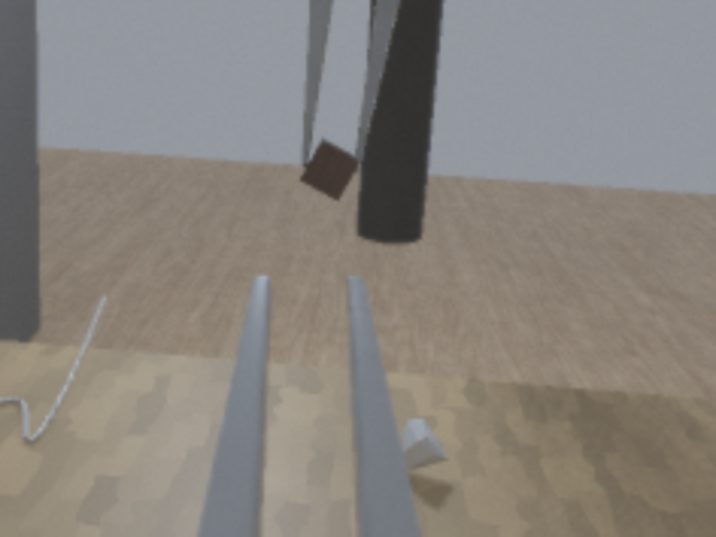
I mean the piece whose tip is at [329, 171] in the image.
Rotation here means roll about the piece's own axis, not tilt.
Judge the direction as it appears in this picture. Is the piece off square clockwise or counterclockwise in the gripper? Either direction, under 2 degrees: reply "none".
Clockwise
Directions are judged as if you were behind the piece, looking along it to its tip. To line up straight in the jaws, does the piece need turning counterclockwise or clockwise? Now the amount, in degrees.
Clockwise, 21.3 degrees
